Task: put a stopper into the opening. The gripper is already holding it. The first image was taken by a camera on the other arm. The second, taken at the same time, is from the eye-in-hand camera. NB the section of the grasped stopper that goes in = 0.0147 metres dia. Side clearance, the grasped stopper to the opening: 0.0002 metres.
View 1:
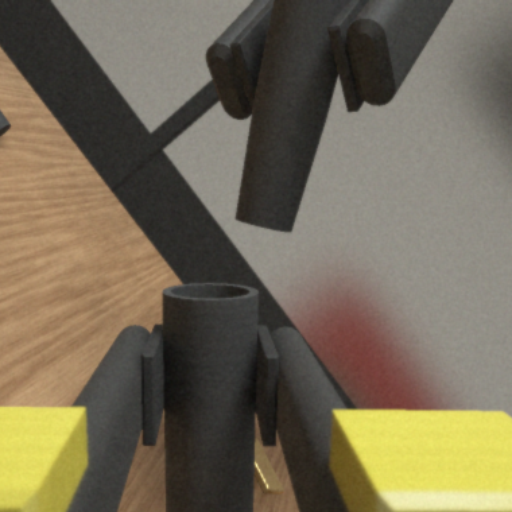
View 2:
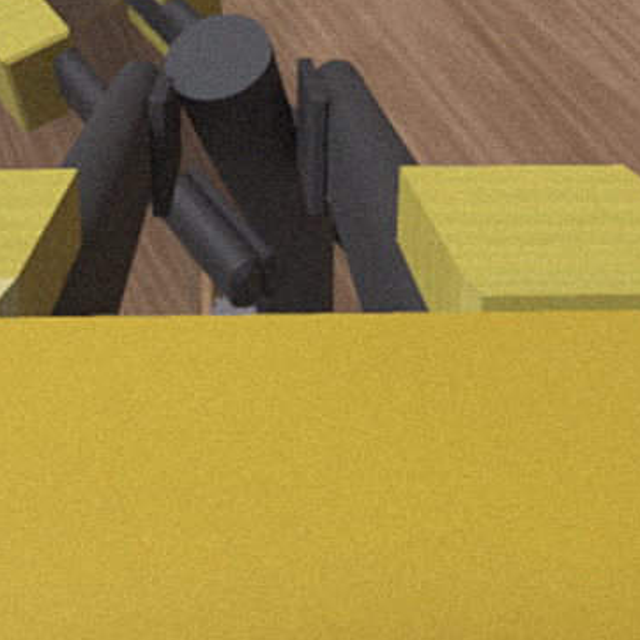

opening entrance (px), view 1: (210, 291)
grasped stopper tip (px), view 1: (263, 225)
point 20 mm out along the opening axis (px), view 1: (210, 182)
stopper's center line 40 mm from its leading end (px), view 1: (312, 14)
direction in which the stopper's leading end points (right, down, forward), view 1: [-0.22, 0.93, 0.29]
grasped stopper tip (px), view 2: (283, 216)
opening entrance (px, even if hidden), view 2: (288, 182)
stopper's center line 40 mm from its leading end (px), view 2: (226, 77)
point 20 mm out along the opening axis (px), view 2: (284, 112)
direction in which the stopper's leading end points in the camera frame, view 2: [0.22, 0.55, 0.80]
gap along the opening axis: 11.2 mm
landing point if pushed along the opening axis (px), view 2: (285, 253)
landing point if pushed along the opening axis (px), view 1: (261, 280)
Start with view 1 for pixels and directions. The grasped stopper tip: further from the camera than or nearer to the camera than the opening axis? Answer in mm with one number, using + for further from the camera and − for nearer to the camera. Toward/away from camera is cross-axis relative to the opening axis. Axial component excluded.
+14.0
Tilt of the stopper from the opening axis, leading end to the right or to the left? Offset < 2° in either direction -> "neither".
left
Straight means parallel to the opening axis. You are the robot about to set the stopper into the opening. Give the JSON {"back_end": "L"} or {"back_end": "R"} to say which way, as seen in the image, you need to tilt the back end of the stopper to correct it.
{"back_end": "L"}
